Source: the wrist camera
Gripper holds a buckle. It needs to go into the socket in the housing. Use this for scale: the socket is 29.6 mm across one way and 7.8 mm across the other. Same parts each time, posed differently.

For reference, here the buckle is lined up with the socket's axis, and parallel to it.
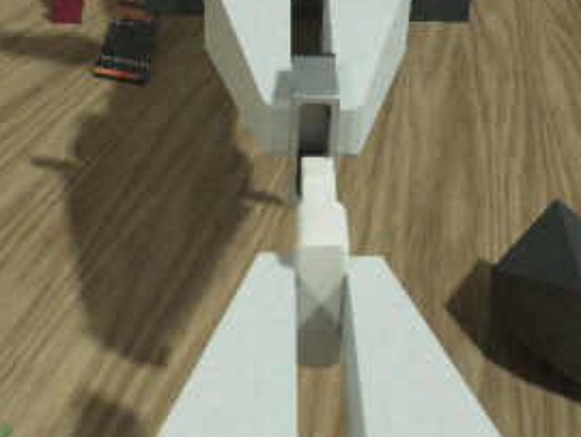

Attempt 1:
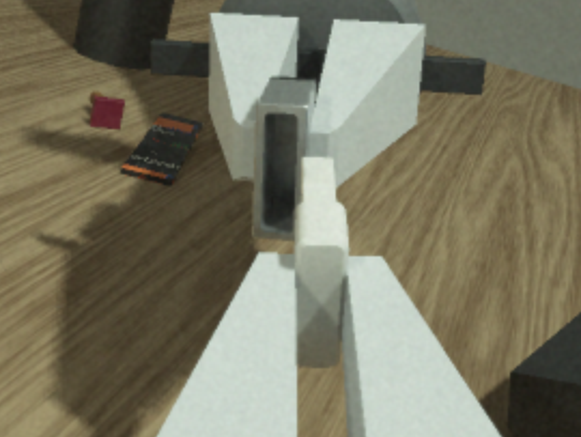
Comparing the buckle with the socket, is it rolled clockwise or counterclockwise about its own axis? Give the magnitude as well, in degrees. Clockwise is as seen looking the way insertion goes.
0°
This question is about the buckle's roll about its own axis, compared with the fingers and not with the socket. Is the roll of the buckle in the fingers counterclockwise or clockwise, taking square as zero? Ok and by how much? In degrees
0°
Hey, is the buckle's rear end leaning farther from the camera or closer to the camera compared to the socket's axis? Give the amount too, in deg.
10° farther
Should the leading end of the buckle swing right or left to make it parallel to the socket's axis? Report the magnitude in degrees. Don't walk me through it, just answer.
8° right
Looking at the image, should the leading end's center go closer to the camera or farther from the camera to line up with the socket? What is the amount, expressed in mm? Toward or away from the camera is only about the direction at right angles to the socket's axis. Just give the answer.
4 mm closer
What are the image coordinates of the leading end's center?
(314, 206)
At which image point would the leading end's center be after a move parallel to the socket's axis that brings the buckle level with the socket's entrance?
(316, 200)

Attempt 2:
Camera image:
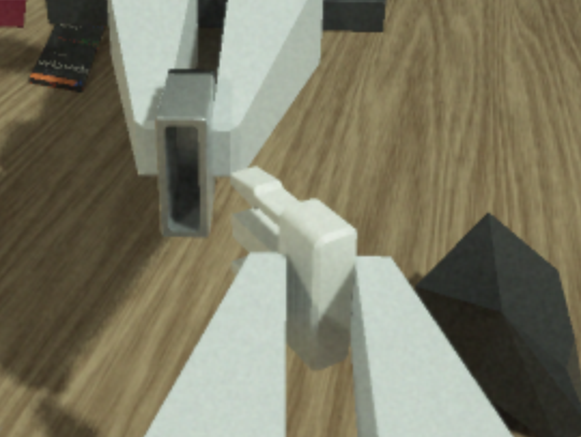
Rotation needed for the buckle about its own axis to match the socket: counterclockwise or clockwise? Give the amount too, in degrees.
0°
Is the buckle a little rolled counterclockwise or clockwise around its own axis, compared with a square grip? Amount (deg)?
1° counterclockwise
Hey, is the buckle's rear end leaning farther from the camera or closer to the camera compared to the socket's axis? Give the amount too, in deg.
8° closer
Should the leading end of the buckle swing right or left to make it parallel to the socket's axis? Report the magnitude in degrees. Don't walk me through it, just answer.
32° right
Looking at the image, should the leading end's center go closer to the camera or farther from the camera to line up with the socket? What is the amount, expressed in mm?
1 mm closer
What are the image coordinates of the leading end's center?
(244, 220)
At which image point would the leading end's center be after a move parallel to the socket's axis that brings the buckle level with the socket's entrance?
(246, 191)

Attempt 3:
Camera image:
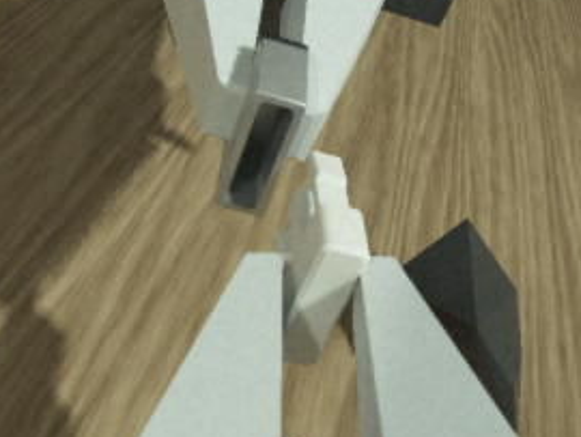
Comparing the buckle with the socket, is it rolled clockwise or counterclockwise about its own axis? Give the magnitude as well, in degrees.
1° clockwise
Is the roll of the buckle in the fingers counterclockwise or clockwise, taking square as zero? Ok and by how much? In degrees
17° clockwise
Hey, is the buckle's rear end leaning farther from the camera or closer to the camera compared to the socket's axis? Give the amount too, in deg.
2° closer
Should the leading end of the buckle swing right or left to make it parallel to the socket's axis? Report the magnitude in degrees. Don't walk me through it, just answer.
5° right
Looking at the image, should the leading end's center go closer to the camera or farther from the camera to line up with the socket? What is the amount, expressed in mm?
10 mm closer
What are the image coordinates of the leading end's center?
(306, 199)
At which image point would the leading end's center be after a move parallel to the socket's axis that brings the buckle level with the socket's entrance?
(306, 195)

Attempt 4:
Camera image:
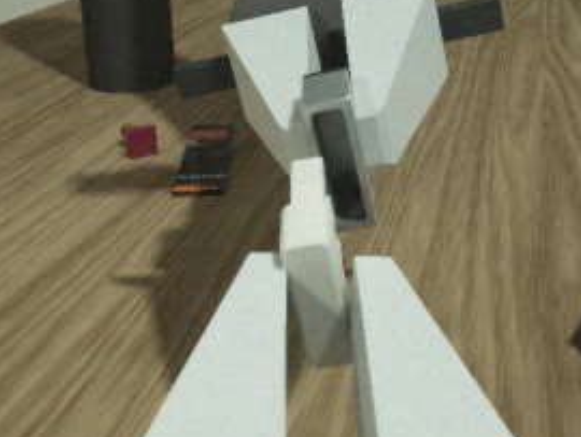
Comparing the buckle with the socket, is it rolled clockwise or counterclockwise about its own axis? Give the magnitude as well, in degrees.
2° clockwise
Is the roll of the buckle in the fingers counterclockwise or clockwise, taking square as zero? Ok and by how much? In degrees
13° counterclockwise
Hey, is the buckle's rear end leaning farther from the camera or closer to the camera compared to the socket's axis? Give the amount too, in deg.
8° farther
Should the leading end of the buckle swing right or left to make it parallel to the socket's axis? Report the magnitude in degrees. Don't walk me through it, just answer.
1° right
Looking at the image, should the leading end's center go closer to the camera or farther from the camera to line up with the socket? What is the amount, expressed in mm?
6 mm closer
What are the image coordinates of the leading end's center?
(317, 206)
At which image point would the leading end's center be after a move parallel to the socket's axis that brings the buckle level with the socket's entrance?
(317, 190)

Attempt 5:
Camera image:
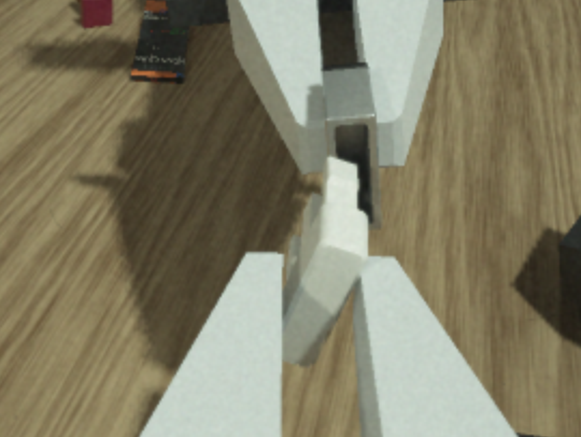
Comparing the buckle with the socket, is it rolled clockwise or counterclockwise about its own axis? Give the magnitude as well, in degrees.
25° clockwise
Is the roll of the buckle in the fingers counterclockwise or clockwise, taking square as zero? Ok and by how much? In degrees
17° clockwise
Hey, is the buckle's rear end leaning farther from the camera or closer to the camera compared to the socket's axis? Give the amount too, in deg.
3° closer
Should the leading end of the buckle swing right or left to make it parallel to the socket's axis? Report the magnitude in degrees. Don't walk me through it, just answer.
3° left
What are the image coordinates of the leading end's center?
(322, 205)
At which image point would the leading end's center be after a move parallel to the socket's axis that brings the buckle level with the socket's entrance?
(320, 178)

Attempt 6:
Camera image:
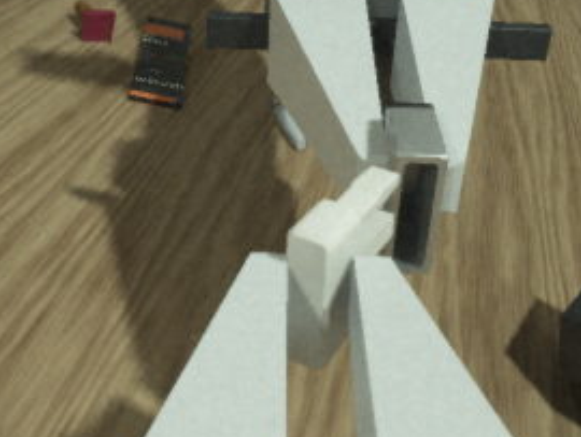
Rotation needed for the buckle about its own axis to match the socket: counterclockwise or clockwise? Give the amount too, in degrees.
1° clockwise
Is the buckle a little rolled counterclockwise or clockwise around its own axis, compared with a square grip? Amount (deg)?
0°
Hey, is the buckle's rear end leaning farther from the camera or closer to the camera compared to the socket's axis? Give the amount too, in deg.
9° closer
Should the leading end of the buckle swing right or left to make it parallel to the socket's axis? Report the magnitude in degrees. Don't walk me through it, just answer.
28° left
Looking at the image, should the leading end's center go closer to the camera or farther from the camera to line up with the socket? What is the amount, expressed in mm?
5 mm farther
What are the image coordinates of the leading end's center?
(379, 219)
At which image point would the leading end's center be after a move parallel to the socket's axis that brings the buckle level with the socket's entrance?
(377, 205)

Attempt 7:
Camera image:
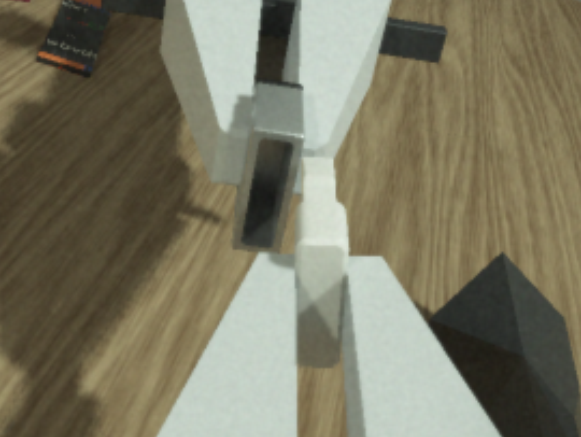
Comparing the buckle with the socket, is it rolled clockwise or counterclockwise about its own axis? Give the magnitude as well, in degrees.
8° counterclockwise
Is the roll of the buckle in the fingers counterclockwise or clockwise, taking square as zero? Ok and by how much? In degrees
0°
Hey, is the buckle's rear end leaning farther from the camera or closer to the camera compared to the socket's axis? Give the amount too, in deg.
0°
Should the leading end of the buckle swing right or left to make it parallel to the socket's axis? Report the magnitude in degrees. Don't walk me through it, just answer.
0°
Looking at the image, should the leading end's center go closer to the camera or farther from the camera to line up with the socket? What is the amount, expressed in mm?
2 mm closer
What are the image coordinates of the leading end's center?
(314, 206)
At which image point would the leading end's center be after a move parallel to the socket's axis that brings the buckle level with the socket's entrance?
(314, 203)
